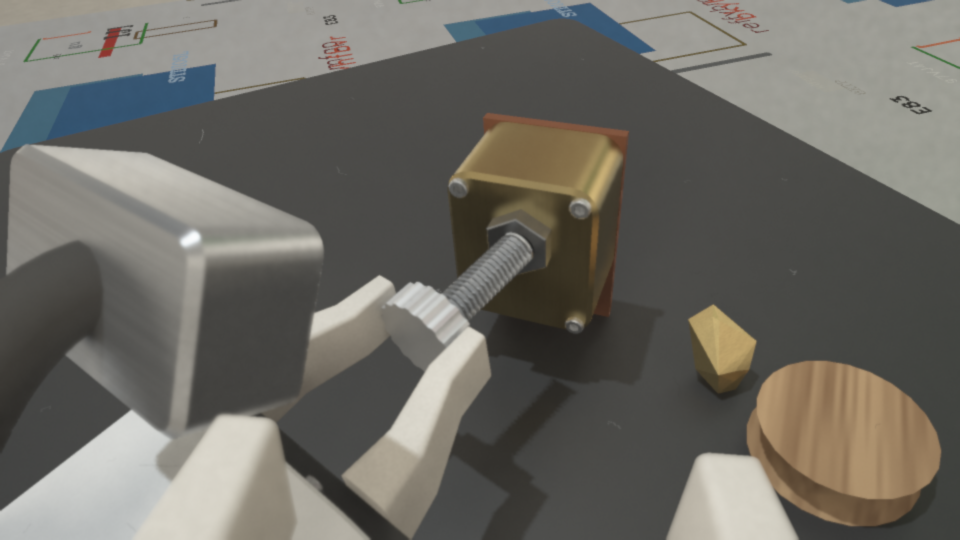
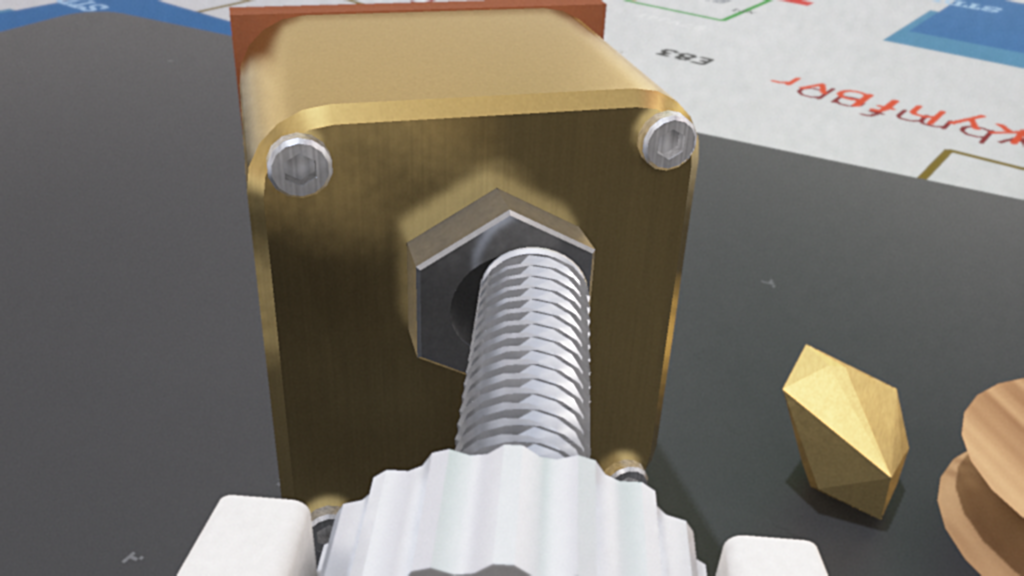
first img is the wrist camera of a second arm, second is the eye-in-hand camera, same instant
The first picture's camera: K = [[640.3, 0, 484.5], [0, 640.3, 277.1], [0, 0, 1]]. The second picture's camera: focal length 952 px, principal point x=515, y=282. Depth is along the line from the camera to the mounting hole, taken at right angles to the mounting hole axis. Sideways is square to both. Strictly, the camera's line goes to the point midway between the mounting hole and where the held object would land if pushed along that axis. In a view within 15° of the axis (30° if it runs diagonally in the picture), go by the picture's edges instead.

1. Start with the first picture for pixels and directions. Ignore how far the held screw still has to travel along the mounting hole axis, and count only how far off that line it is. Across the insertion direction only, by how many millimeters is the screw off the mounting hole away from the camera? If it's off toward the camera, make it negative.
-4.1 mm
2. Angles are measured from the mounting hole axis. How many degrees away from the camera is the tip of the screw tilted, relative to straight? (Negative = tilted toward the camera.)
-13°
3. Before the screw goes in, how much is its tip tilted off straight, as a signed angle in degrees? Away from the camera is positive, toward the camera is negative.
-13°
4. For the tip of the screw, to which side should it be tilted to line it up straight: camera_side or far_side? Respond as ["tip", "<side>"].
["tip", "far_side"]
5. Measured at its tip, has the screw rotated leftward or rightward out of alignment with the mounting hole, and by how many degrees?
Rightward, 15°
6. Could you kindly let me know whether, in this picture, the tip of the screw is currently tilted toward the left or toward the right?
The tip is tilted toward the right.
